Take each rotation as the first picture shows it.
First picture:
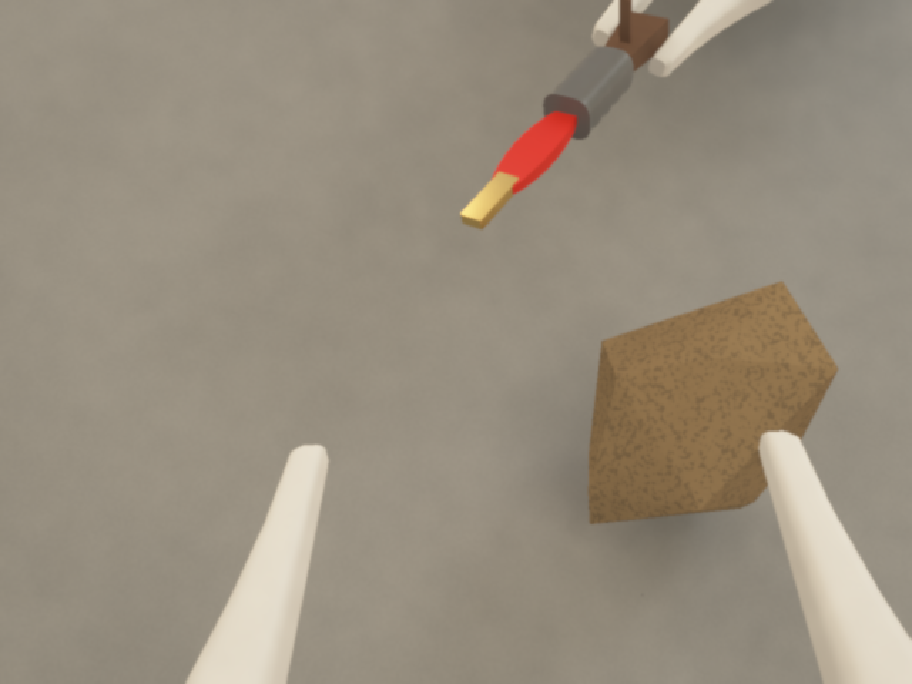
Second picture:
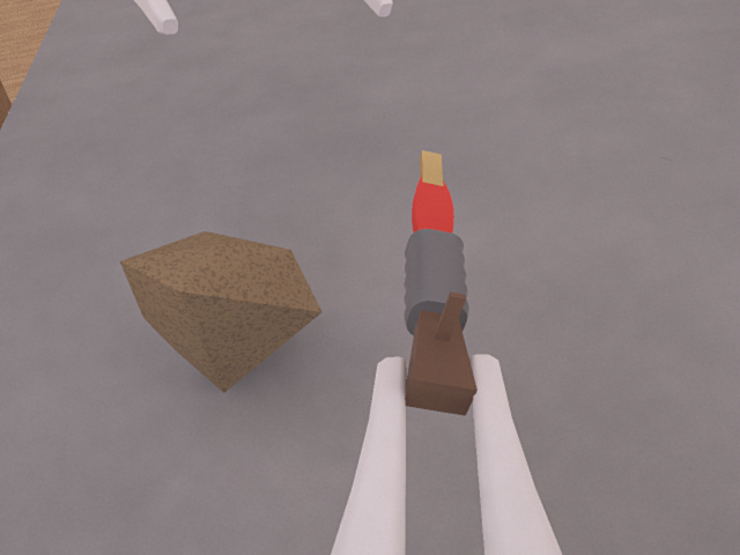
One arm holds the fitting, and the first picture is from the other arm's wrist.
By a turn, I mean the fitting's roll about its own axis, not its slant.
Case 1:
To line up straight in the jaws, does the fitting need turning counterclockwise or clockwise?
Clockwise
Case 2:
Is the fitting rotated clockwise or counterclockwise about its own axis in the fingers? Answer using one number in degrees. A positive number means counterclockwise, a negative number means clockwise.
17
